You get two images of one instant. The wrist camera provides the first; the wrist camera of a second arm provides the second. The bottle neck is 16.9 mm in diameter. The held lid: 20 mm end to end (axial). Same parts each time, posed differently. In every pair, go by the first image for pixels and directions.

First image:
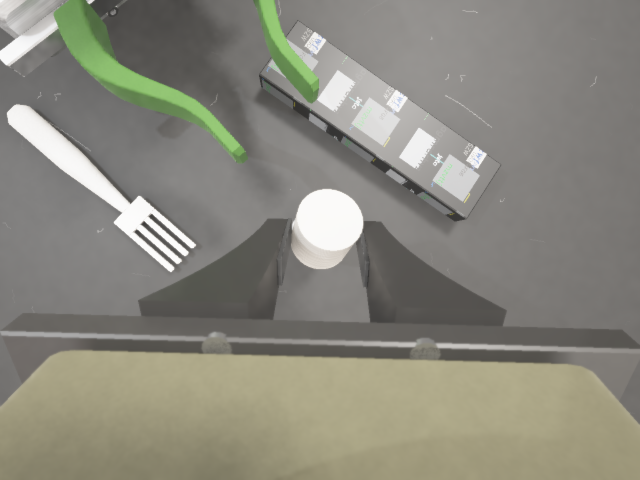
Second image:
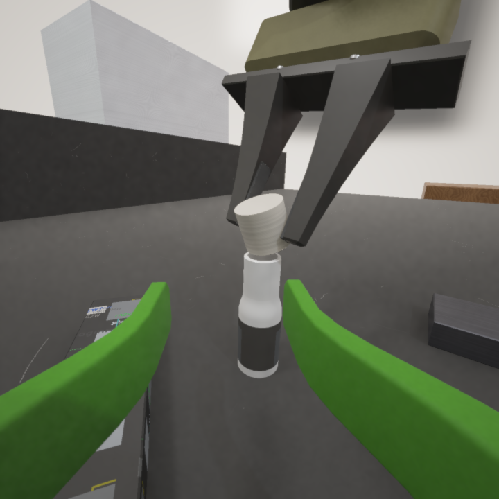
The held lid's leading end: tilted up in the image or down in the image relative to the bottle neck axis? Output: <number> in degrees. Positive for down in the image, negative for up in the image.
20
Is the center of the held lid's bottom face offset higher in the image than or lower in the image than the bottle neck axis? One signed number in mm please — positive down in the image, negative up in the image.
5.1
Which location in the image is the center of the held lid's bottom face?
(319, 241)
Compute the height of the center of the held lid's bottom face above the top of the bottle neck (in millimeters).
4.9 mm

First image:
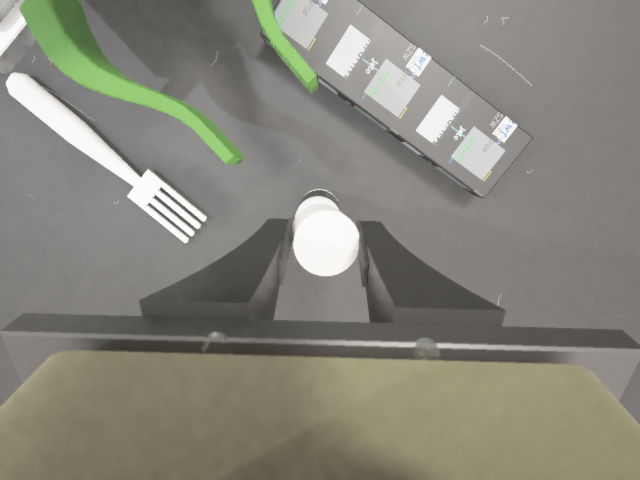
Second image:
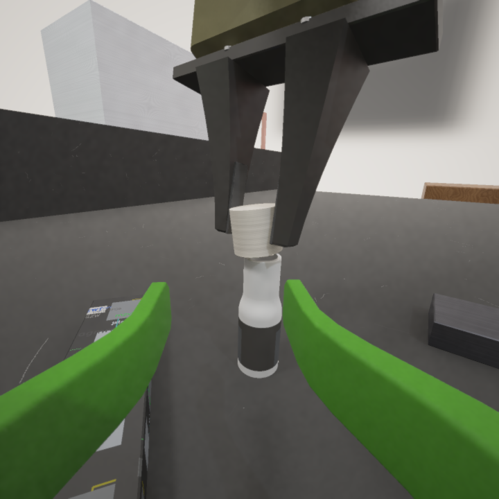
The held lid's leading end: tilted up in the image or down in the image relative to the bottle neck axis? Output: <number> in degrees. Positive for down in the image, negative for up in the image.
3
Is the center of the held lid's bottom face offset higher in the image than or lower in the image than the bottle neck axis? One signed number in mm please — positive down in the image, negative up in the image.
-1.6
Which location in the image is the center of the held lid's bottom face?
(320, 232)
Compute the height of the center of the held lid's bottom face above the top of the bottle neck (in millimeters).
2.4 mm

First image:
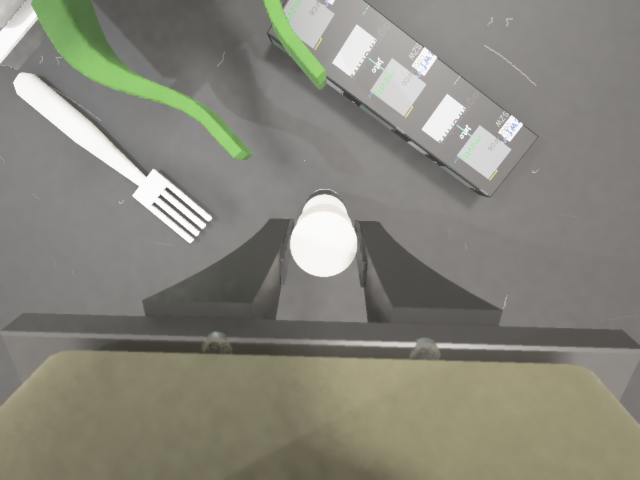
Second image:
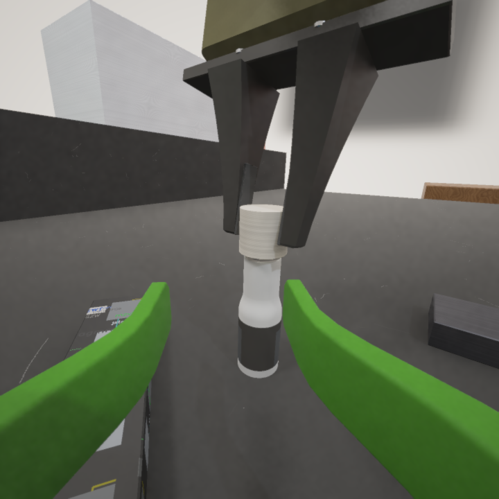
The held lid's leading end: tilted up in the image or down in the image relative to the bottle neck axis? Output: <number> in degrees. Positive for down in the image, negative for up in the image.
0
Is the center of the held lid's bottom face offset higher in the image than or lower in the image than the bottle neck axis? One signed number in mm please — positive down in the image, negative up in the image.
0.0
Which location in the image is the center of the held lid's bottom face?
(324, 232)
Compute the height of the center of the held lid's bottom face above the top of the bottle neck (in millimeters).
1.9 mm
